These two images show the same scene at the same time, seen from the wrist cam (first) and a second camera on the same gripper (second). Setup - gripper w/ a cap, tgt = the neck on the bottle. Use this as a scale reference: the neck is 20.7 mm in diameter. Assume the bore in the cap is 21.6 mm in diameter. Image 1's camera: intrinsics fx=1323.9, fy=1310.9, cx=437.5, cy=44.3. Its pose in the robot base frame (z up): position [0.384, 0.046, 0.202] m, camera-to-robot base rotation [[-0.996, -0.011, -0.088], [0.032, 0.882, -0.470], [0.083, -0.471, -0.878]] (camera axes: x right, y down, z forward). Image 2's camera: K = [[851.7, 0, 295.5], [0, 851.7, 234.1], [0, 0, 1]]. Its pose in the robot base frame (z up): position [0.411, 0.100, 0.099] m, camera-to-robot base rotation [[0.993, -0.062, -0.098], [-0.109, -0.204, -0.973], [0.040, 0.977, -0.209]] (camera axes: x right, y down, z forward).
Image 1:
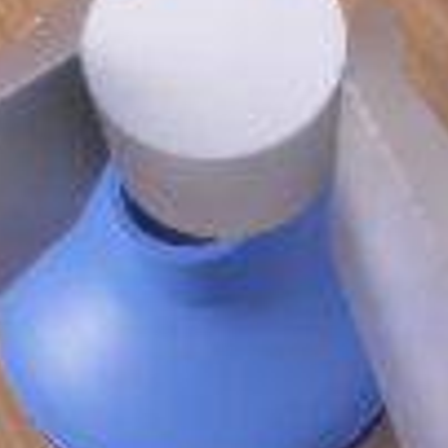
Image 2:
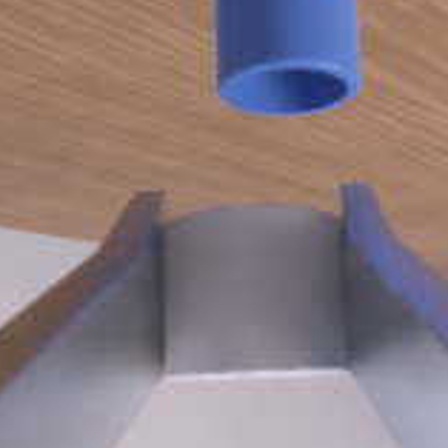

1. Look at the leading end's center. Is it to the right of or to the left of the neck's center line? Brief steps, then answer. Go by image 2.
Leading end at (252, 224), neck at (289, 92)
Gap along the axis ≈ 19.7 mm
Pushed straight on, it lands at (248, 88)
Its miss has a component of 41.0 px to the left
Scale that way ≈ 7.01 px/mm
Offset = 41.0 / 7.01 = 5.8 mm
Answer: left

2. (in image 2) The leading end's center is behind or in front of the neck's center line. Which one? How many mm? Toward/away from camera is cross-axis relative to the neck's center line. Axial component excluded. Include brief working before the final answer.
Image 2: leading end at (252, 224), neck at (289, 92)
Image 1: leading end at (228, 132), neck at (191, 179)
Let g be the gap along the axis, d the offset away from image 2's camera, and s the offset to the right in image 2
s ≈ -5.8 mm
In image 2 it looks 17.6 mm out along the axis: 0.93 g + 0.37 d + 0.01 s = 17.6
In image 1 it looks 4.0 mm out along the axis: 0.39 g + 0.86 d + 0.33 s = 4.0
Solving: g = 19.8 mm, d = -2.1 mm
Answer: 2.1 mm in front
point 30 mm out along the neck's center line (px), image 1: (167, 66)
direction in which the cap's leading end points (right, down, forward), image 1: [-0.08, 0.48, 0.87]
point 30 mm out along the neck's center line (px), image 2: (297, 299)
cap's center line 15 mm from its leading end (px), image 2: (256, 334)
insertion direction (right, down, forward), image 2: [-0.04, -0.98, 0.21]
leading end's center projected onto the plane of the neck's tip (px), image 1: (237, 200)

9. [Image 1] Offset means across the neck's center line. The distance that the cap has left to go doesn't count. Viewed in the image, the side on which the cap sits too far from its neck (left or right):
Right

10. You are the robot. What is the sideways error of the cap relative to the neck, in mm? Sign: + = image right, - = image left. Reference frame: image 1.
+4.9 mm
